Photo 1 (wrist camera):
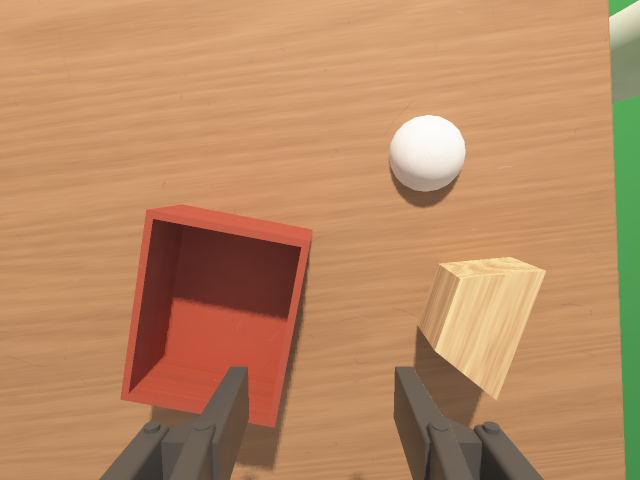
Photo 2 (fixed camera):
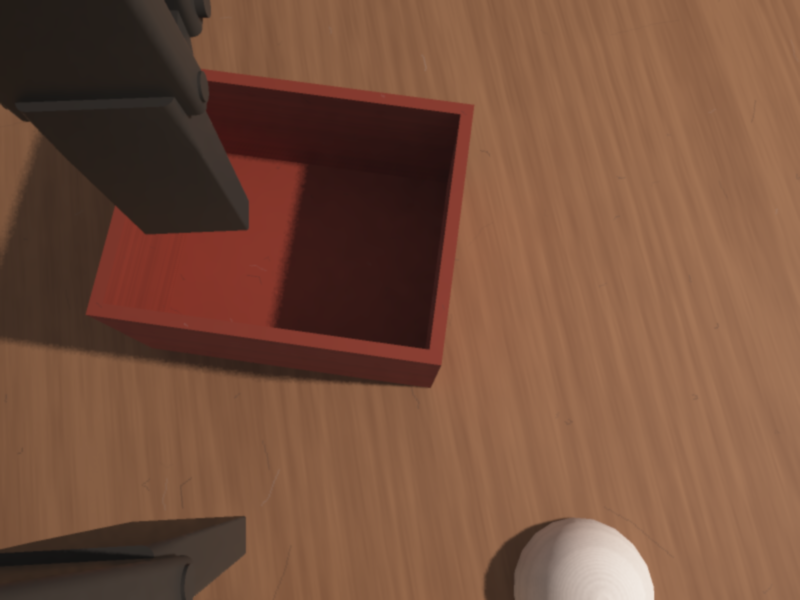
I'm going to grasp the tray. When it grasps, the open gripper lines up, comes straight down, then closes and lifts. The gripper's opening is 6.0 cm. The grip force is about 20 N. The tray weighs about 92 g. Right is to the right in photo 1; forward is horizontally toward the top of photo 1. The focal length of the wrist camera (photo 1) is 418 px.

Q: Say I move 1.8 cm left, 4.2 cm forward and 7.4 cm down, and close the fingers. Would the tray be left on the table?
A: No.
